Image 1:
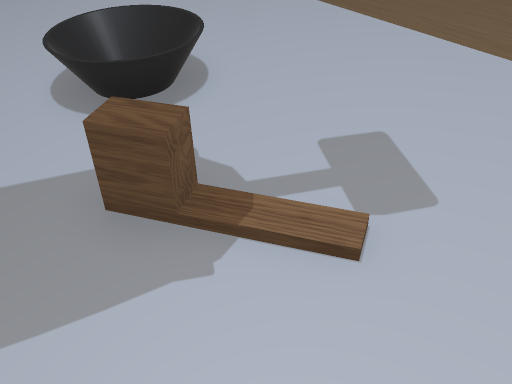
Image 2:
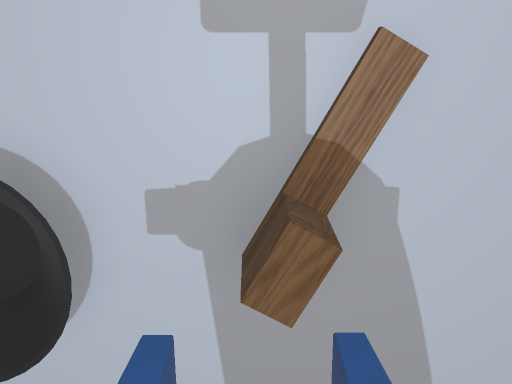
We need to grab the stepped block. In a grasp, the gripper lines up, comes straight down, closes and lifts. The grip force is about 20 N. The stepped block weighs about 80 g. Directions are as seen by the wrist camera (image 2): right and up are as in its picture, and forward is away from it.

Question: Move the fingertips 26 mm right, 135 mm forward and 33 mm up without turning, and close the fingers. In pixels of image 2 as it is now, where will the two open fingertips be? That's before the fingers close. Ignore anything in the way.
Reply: [259, 223] and [342, 223]

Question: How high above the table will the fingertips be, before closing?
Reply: 30 mm

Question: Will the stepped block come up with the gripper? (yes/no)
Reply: yes

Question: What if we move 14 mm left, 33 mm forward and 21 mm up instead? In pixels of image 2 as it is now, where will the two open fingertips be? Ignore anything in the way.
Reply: [152, 272] and [281, 270]

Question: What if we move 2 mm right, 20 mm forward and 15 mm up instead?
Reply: [190, 296] and [329, 295]
